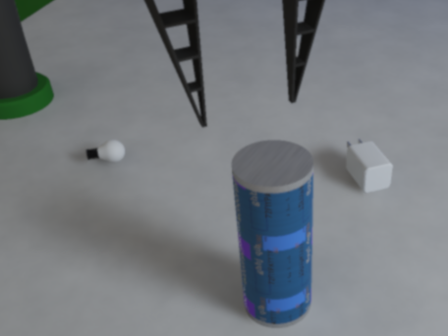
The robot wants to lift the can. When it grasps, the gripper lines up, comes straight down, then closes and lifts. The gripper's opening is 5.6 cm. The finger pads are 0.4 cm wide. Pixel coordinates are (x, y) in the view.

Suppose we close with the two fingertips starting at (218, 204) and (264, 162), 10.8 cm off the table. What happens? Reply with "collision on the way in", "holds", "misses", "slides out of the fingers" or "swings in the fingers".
slides out of the fingers
